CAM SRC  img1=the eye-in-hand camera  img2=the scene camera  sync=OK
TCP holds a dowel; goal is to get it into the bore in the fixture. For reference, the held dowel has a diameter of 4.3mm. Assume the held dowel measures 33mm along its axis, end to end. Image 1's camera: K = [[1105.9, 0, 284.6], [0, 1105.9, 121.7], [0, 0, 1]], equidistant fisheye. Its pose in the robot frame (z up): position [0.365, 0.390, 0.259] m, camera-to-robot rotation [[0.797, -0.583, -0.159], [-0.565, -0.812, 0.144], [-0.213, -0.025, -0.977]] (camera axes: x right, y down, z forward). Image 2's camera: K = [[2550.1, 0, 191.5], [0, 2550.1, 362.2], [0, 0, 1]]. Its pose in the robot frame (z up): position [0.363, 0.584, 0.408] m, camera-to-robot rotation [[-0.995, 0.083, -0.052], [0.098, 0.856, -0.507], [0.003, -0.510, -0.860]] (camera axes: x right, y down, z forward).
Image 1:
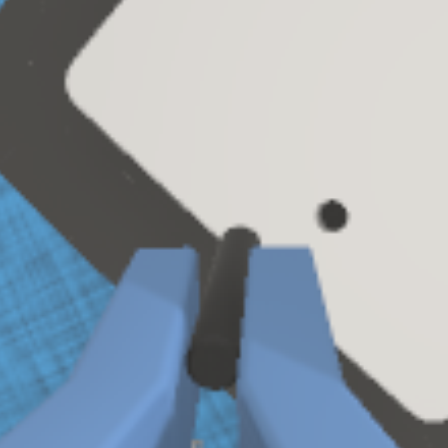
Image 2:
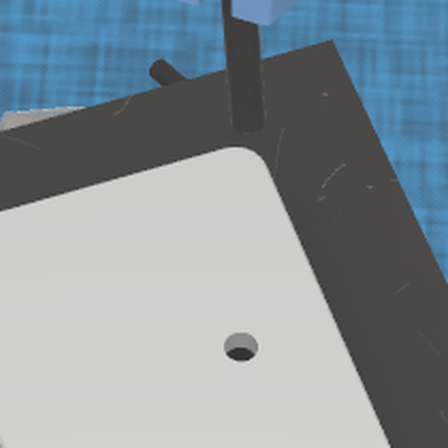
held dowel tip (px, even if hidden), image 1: (240, 245)
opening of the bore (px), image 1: (331, 216)
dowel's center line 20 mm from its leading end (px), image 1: (226, 308)
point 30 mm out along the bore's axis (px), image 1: (289, 230)
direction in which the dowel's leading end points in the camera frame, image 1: [0.02, -0.15, 0.99]
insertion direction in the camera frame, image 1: [0.21, 0.03, 0.98]
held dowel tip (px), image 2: (248, 125)
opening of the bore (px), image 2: (240, 346)
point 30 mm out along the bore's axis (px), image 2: (245, 230)
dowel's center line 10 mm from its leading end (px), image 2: (243, 61)
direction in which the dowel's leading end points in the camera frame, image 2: [0.07, 0.71, 0.70]
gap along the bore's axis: 53.6 mm
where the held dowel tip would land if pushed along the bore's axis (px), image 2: (240, 347)
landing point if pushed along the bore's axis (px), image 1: (331, 215)
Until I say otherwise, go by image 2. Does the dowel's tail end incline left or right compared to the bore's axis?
left
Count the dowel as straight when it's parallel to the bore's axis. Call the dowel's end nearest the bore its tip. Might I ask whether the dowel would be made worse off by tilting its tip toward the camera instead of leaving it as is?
Yes
